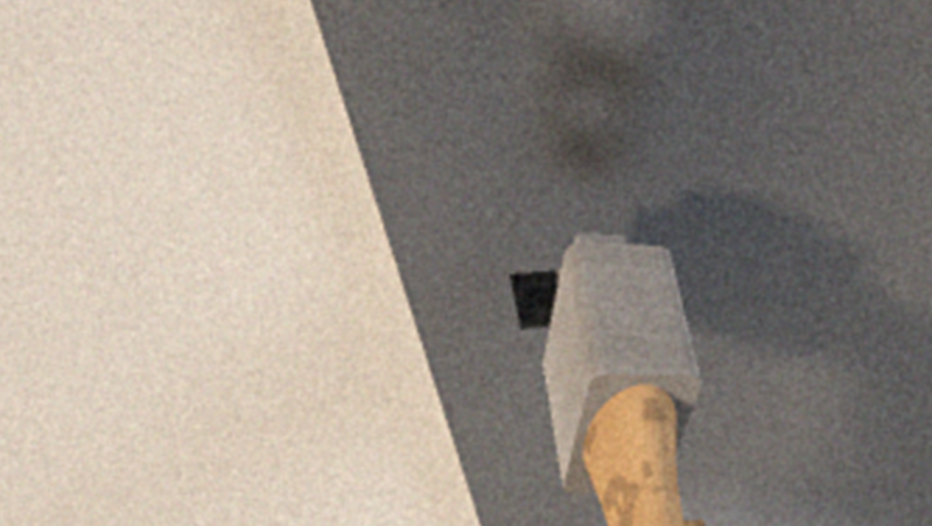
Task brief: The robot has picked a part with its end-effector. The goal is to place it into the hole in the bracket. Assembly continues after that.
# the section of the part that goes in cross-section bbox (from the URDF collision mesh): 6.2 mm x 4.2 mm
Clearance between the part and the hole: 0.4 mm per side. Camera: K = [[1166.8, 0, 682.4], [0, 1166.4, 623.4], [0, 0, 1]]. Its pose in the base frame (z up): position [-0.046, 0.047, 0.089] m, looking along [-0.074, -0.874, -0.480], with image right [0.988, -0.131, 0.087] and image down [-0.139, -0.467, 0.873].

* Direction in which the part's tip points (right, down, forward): [-0.18, -0.87, 0.46]
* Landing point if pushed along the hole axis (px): (590,203)
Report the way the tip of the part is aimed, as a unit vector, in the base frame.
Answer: [-0.09, 0.03, -1.00]
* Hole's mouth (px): (543,300)
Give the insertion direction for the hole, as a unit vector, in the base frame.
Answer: [0.00, 0.00, -1.00]
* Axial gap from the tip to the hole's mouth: 7 mm
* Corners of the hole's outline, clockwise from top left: (512,275), (565,271), (573,323), (522,327)
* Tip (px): (593,260)
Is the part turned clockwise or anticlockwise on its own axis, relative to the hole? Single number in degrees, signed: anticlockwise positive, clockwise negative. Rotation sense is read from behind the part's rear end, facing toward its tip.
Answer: -15
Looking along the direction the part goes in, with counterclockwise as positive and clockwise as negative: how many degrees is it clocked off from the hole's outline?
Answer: -15°
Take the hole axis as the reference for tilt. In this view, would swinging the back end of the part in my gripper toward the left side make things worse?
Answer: No
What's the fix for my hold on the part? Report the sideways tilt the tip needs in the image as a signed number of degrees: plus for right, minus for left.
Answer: 5°
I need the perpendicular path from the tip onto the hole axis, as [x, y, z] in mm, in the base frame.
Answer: [-6.8, -10.7, 0.0]
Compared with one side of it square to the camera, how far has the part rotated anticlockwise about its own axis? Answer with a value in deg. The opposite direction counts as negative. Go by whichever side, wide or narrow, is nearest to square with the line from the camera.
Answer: -18
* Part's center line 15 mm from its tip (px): (620,396)
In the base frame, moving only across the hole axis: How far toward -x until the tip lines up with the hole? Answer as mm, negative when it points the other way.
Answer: +7
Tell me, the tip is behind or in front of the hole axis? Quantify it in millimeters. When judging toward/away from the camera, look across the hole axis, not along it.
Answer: 12 mm in front
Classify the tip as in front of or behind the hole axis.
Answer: In front
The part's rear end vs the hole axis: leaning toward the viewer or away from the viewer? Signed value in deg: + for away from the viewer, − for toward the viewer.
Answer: +1
